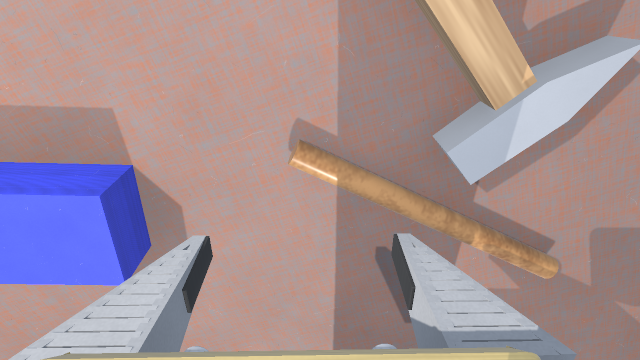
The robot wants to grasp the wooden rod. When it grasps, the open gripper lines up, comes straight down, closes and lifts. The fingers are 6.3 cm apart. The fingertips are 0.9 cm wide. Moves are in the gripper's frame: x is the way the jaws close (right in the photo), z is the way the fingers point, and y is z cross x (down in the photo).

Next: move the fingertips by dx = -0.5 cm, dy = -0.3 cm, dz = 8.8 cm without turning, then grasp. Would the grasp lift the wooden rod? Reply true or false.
false
